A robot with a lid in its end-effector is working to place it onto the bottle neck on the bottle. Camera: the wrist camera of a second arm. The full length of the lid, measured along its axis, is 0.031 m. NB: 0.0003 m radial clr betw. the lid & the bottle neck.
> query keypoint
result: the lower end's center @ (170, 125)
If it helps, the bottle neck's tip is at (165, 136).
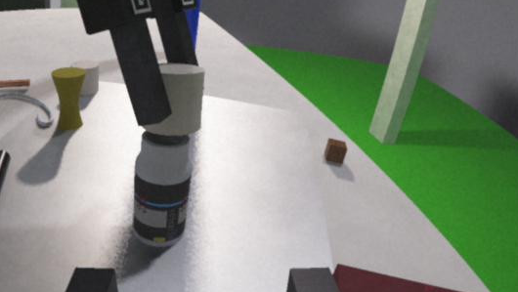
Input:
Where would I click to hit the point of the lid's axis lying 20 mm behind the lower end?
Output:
(172, 89)
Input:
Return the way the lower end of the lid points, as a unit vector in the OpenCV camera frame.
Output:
[-0.07, 0.87, 0.49]
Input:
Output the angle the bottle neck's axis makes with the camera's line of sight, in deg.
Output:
64°
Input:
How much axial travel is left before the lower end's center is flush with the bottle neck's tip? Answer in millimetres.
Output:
6 mm
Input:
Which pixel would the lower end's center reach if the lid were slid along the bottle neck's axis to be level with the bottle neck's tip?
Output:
(169, 136)
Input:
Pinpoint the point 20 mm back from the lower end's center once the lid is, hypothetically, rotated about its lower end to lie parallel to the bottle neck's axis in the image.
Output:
(174, 90)
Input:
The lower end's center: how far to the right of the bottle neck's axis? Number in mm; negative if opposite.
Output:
2
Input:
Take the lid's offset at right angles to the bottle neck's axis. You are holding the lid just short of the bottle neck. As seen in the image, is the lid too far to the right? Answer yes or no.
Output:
Yes
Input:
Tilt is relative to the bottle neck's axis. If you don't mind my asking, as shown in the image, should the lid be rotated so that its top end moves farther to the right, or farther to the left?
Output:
Its top end should move 3° farther to the right.
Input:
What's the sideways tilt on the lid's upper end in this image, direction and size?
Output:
Left, 3°
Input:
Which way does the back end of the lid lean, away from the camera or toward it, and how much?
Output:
Away from the camera, 7 degrees.
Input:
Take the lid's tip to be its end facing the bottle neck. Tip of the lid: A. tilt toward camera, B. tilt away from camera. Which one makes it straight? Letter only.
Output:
B
